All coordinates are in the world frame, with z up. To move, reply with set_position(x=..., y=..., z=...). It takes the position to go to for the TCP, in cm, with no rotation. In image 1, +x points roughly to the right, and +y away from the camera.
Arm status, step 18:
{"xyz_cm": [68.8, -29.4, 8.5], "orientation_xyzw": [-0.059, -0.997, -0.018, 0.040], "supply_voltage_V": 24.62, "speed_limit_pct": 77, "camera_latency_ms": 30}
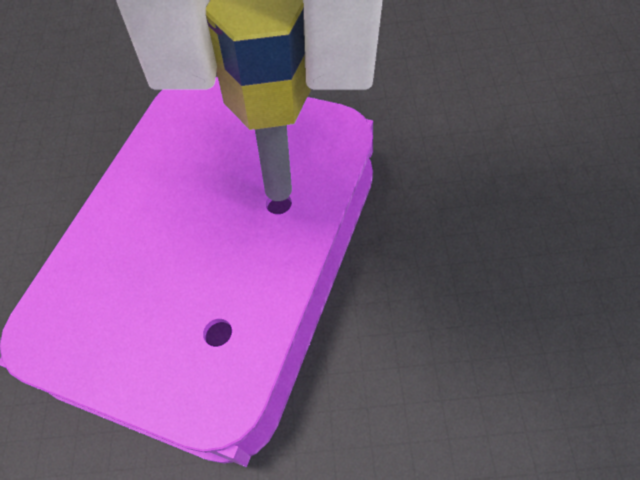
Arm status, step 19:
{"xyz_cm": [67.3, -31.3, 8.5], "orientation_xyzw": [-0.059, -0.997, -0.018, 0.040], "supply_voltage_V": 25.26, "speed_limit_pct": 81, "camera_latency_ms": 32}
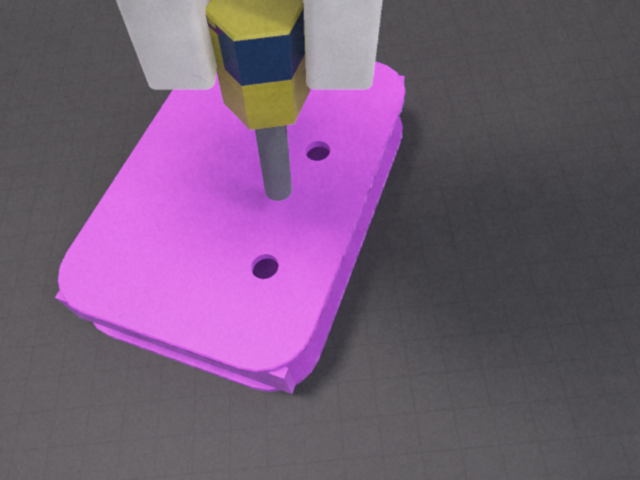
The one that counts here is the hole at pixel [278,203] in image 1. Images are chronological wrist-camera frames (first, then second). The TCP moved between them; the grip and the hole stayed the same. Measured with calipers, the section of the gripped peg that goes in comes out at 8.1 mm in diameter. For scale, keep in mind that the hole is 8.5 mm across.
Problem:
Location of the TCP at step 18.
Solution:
[68.8, -29.4, 8.5]
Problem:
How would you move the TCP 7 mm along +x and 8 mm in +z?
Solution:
set_position(x=68.0, y=-31.3, z=9.3)
